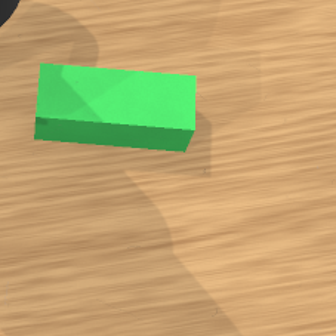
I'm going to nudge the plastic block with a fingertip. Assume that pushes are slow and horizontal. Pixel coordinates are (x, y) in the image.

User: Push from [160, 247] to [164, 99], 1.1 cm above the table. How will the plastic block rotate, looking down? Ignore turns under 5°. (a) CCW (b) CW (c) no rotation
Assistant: a
